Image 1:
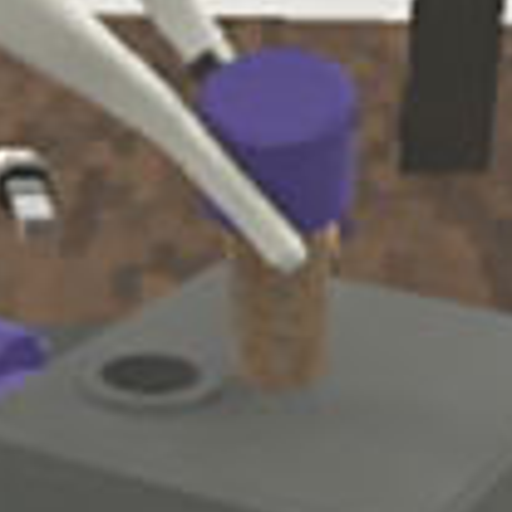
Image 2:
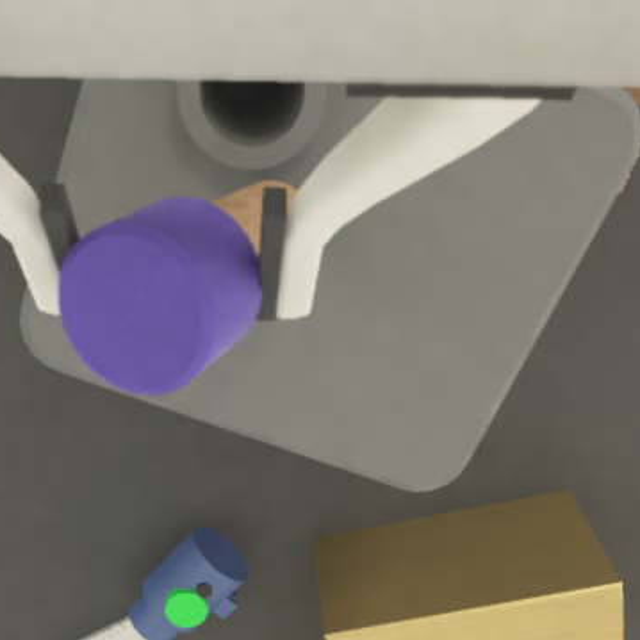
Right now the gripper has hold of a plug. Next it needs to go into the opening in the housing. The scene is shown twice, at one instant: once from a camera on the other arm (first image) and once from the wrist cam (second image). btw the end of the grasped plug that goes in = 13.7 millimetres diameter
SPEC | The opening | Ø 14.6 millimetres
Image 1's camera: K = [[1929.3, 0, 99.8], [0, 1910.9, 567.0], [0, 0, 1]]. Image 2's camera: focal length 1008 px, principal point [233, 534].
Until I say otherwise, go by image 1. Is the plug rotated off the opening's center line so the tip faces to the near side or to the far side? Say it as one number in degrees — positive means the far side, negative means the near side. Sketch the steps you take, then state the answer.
If it were straight, the plug would be seen about 67° from end-on
It's seen about 46° from end-on
Its rear end leans 67 - 46 = 21° to the near side, so its tip points to the far side
Final answer: +21
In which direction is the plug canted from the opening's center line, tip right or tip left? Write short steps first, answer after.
Tip at [279, 359]
30 mm back along its center line: [276, 190]
If it were straight, that would be at [292, 151]
The difference has a component of 16.0 px left
At about 7.73 px/mm, that's 16.0 / 7.73 = 2.1 mm
Its rear end leans asin(2.1 / 30) = 4° that way, so its tip points right
Final answer: right
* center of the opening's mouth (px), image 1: [150, 373]
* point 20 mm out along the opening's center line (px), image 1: [154, 238]
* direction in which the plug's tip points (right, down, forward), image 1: [0.08, 0.64, 0.76]
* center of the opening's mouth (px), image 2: [252, 91]
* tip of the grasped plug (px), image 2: [272, 225]
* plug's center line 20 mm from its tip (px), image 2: [219, 258]
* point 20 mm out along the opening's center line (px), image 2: [254, 114]
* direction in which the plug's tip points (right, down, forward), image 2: [0.37, -0.46, 0.81]
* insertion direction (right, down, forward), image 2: [0.00, -0.52, 0.86]
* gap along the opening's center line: 2.5 mm
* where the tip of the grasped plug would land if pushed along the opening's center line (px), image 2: [271, 221]
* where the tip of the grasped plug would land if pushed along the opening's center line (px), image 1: [278, 375]
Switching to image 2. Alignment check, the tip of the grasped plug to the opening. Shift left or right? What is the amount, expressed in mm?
3.0 mm left
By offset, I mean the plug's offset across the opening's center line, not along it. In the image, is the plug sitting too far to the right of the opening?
Yes
